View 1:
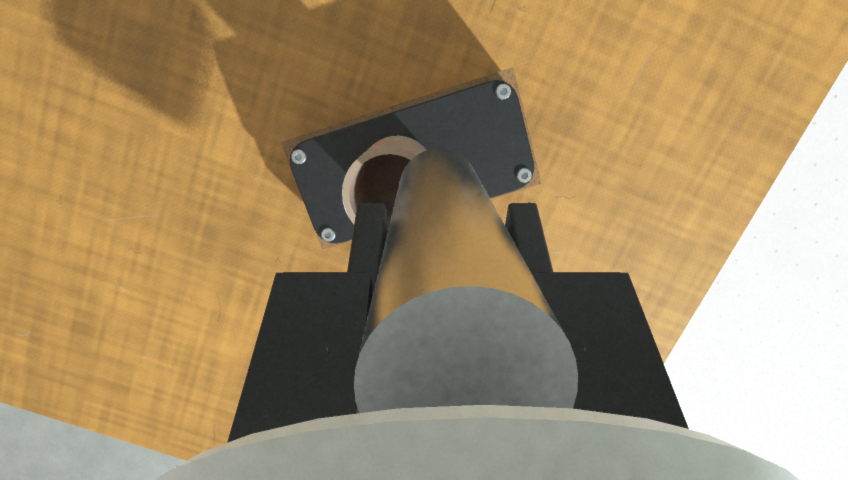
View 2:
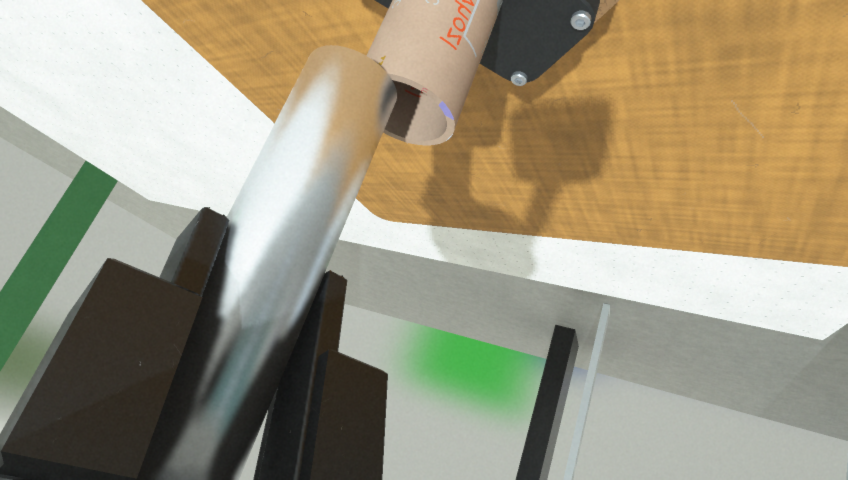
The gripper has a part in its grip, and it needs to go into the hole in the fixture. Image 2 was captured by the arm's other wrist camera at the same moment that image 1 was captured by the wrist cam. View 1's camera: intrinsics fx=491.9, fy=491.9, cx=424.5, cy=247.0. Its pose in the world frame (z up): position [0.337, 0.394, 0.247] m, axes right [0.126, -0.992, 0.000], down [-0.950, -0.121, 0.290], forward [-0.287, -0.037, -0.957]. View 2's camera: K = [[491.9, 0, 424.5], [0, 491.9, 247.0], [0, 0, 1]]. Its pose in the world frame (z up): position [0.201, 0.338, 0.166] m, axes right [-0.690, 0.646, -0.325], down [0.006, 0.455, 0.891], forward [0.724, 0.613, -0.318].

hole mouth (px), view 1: [389, 195]
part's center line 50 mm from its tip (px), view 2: [276, 246]
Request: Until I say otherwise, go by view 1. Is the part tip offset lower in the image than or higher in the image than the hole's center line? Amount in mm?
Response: higher, 2 mm
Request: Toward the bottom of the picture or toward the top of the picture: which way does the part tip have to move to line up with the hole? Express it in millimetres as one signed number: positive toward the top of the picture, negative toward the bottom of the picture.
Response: -2
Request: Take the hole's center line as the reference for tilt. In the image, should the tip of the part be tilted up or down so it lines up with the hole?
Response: down
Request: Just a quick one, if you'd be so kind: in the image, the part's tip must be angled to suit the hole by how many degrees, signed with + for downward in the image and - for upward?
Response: +2.1°
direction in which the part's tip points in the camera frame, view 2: [0.30, -0.89, 0.35]
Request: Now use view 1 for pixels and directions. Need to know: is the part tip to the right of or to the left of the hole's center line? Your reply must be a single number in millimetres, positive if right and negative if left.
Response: 16
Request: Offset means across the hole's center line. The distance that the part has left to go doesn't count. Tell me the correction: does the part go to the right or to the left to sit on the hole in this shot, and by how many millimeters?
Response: To the left, 16 millimeters
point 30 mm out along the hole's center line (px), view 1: [382, 216]
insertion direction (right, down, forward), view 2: [0.33, -0.89, 0.32]
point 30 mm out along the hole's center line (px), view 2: [363, 203]
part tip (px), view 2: [352, 82]
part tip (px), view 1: [438, 188]
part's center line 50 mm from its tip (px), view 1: [445, 234]
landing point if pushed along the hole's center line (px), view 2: [353, 80]
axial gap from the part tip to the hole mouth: 1 mm
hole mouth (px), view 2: [402, 112]
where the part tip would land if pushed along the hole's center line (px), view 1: [438, 187]
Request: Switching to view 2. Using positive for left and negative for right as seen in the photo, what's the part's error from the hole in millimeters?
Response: +16 mm
